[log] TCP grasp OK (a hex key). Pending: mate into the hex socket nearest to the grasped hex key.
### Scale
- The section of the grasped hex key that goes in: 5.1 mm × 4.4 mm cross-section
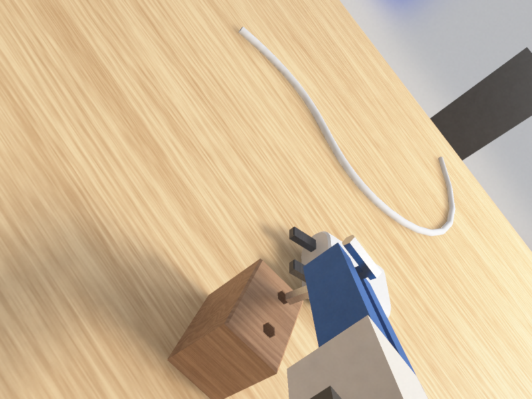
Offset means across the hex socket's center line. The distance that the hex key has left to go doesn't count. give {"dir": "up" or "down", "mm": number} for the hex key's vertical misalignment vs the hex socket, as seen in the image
{"dir": "down", "mm": 2}

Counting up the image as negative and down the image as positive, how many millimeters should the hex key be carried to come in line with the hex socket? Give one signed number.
-2 mm

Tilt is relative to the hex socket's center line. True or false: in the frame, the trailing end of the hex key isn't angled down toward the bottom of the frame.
False

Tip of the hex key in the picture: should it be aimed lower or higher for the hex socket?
lower

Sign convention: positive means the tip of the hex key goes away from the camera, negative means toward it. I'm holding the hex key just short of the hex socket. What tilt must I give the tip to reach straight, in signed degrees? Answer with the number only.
-2

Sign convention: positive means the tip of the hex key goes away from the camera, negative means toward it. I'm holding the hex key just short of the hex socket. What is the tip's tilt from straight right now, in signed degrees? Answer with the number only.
2
